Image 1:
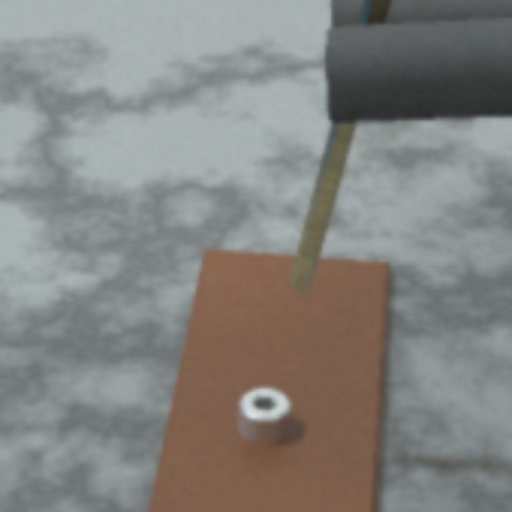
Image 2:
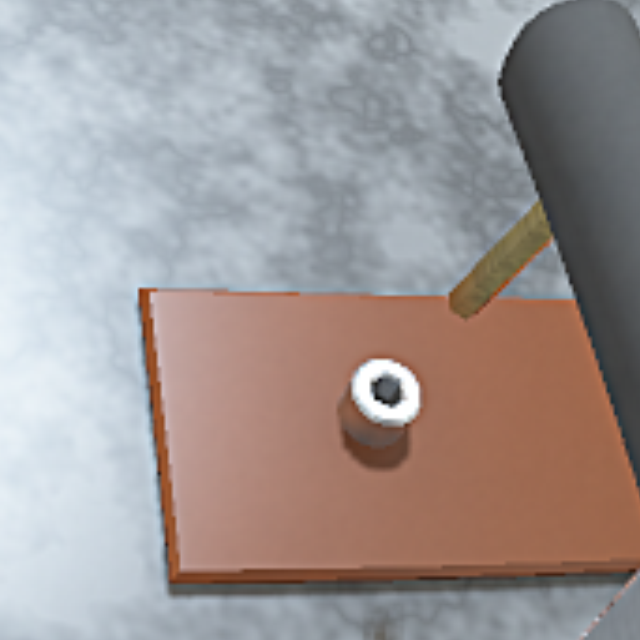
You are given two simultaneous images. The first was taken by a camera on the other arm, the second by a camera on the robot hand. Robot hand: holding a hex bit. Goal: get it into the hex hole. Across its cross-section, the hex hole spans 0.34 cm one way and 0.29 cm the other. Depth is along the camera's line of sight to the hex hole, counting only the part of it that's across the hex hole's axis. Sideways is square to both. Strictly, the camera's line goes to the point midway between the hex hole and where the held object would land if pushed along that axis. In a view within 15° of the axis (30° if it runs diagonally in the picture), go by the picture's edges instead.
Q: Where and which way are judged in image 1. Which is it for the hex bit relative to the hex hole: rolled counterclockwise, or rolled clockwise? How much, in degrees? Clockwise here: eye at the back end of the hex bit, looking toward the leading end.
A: Unclear from this view: somewhere between 25° clockwise and 5° counterclockwise. A closer look or another angle would help.
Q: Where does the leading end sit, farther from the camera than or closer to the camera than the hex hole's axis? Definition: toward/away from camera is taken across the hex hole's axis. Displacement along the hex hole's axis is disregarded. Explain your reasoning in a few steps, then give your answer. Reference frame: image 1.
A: Image 1: leading end at x=299, y=286, hex hole at x=265, y=402
Image 2: leading end at x=462, y=303, hex hole at x=388, y=389
Let g be the gap along the axis, d the offset away from image 1's camera, and s the offset to the right in image 1
s ≈ 3.6 mm
In image 1 it looks 15.3 mm out along the axis: 0.79 g + 0.61 d - 0.01 s = 15.3
In image 2 it looks 1.2 mm across the axis (right is positive): 0.75 d + 0.67 s = 1.2
Solving: g = 20.7 mm, d = -1.6 mm
Answer: closer
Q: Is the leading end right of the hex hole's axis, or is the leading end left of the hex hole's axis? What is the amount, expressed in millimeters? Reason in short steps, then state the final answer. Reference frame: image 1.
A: Leading end at x=299, y=286, hex hole at x=265, y=402
Gap along the axis ≈ 20.7 mm
Pushed straight in, it lands at x=290, y=411
Its miss has a component of 26.1 px right
Scale that way ≈ 7.2 px/mm
Offset = 26.1 / 7.2 = 3.6 mm
Answer: 3.6 mm right
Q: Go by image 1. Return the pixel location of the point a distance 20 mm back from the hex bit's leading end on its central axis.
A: x=336, y=151
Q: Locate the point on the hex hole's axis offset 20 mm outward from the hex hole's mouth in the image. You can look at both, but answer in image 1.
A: x=271, y=282
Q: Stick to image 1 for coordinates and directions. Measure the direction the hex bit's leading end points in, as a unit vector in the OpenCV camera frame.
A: [-0.16, 0.72, 0.67]
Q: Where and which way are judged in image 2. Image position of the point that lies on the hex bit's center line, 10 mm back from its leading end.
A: x=514, y=252
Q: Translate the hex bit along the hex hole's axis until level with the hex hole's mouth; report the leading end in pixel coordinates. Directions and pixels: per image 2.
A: x=379, y=425
